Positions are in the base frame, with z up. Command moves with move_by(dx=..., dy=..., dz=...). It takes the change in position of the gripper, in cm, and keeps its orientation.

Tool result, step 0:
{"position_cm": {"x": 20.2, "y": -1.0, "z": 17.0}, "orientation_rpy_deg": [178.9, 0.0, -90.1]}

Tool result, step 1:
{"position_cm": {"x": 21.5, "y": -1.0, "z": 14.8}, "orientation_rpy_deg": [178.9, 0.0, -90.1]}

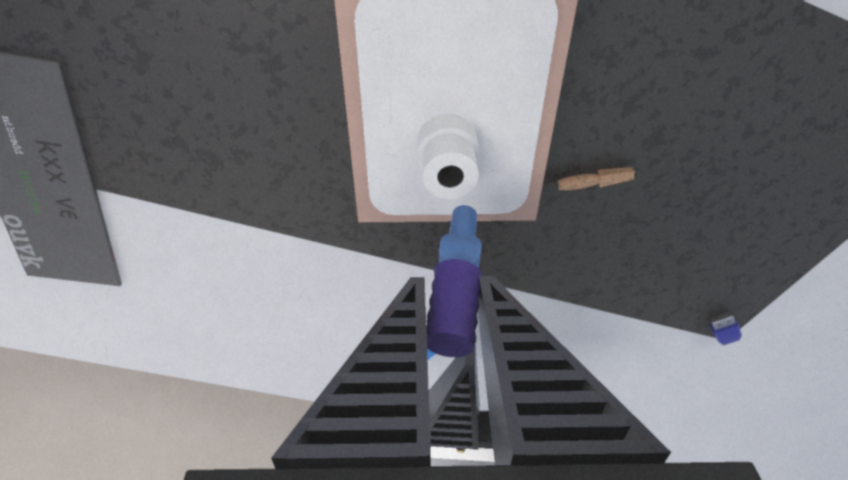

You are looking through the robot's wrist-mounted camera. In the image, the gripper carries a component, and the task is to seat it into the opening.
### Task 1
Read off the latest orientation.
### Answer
[178.9, 0.0, -90.1]
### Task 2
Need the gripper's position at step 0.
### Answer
{"x": 20.2, "y": -1.0, "z": 17.0}
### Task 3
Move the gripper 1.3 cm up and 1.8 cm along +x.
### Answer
move_by(dx=1.8, dy=0.0, dz=1.3)
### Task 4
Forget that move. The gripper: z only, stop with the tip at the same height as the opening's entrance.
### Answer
move_by(dx=0.0, dy=0.0, dz=-1.7)
